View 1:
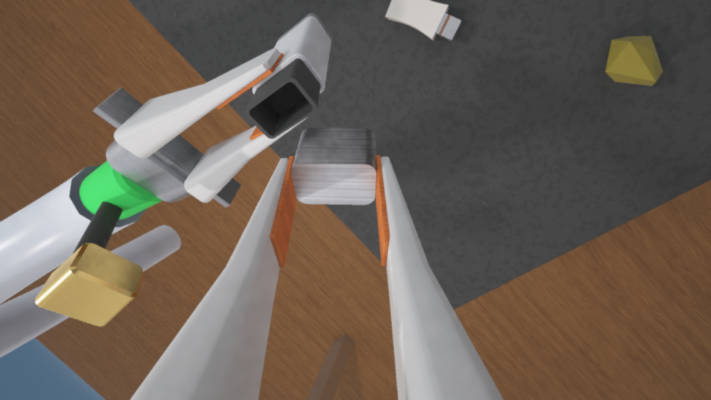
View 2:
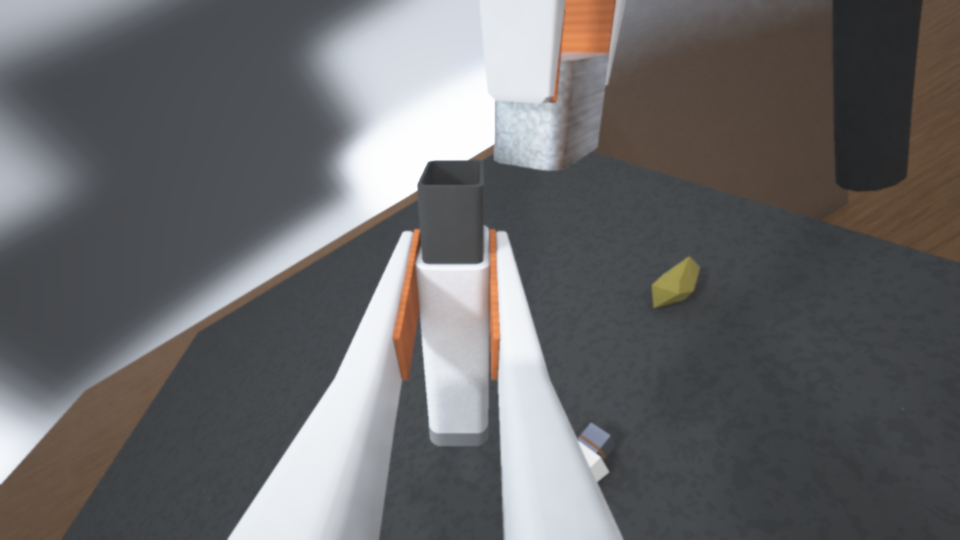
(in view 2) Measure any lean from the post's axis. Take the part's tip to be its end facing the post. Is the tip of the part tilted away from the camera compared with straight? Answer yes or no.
yes
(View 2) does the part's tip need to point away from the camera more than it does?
no
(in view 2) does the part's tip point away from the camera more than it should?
yes
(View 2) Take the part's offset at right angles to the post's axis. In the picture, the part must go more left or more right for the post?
More left
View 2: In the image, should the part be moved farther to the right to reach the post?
No
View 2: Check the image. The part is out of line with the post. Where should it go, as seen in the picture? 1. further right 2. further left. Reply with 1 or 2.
2
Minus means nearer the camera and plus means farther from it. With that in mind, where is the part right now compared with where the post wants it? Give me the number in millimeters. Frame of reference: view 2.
+12 mm
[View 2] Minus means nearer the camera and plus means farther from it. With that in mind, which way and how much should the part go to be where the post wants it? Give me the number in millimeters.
-12 mm
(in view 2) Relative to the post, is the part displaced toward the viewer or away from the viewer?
Away from the viewer
